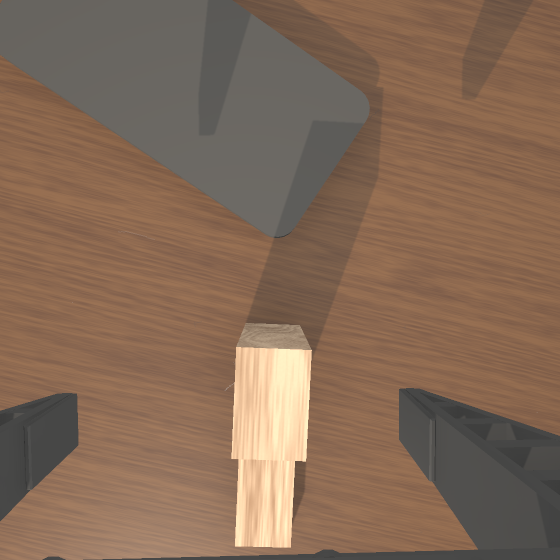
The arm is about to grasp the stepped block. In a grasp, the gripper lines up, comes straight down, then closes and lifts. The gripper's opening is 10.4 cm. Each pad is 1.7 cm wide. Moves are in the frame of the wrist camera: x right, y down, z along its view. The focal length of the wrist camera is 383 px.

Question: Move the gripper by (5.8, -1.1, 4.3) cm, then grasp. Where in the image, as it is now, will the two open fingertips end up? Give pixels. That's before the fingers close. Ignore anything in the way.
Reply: (263, 358) and (499, 355)

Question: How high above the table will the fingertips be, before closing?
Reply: 2.3 cm

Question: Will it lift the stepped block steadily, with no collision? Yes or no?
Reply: No

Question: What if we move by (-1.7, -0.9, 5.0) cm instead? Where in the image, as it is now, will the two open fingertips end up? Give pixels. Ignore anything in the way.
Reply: (99, 359) and (328, 357)

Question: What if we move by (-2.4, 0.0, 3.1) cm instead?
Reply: (59, 391) and (317, 387)
